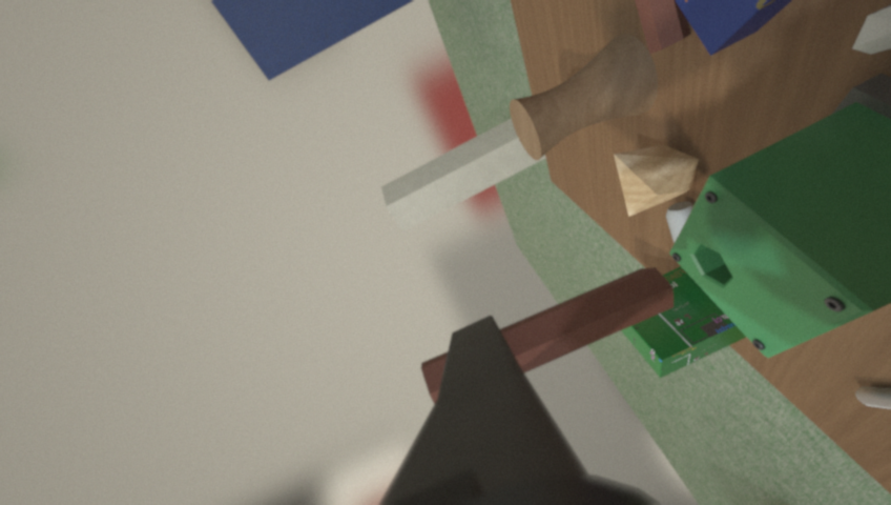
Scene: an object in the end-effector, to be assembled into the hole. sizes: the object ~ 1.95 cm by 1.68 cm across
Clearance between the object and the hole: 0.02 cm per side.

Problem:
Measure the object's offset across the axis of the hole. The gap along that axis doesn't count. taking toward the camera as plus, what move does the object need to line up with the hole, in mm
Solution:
-8 mm
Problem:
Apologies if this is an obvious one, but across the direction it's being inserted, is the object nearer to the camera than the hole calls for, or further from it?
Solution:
nearer
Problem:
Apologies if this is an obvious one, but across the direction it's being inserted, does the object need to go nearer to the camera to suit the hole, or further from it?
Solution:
further
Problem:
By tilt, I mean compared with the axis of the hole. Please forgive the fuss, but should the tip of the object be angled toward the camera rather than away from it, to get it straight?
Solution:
Yes
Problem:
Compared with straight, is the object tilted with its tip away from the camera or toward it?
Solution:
It's tilted with its tip away from the camera.
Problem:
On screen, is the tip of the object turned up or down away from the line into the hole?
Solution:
down
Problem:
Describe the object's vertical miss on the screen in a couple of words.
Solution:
Too far up
